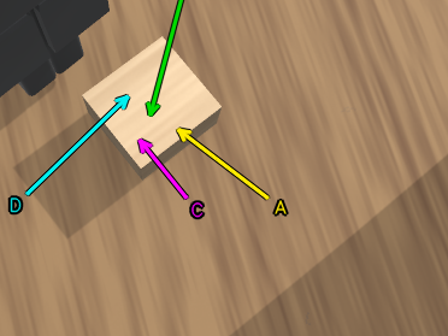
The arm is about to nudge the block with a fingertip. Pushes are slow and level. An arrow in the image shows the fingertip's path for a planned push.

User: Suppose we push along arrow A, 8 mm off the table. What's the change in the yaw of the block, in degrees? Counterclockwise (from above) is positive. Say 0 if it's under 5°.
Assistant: 0
